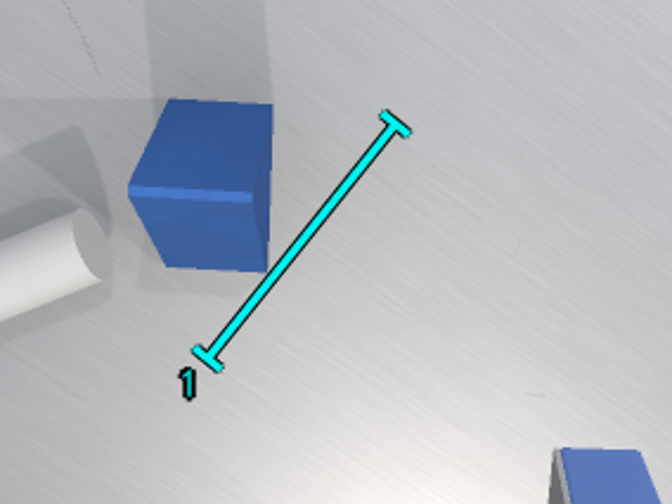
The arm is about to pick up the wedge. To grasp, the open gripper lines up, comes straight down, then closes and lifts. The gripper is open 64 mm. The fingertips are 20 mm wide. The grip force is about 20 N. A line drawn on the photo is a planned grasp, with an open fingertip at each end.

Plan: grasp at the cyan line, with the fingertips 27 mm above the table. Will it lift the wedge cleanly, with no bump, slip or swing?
No
